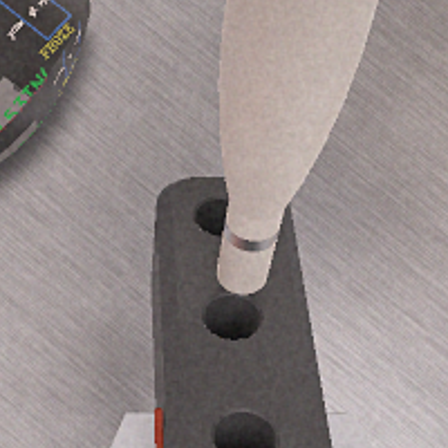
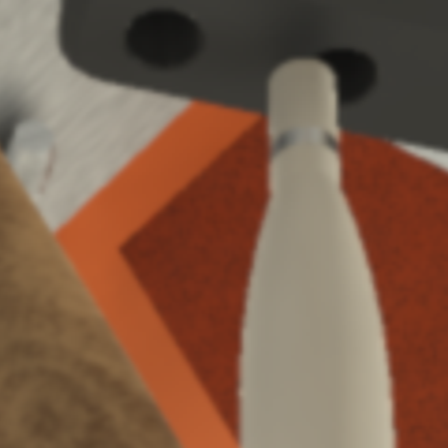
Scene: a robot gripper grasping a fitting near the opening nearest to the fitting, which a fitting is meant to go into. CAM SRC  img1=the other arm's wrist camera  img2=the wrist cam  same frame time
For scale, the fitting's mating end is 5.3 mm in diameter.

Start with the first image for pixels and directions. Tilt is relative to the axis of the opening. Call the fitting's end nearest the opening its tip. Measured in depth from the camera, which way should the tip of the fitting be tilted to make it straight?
Toward the camera
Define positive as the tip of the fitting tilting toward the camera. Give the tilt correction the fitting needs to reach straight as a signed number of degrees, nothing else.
2
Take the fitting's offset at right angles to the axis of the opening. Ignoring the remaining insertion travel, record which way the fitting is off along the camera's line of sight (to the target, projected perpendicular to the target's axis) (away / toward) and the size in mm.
Away, 4 mm
